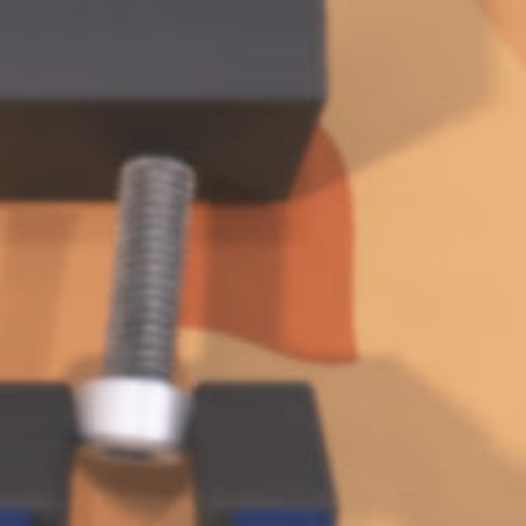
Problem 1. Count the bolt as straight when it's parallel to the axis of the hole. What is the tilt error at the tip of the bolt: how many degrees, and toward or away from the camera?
5° away from the camera

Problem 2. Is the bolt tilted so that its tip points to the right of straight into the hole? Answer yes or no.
yes
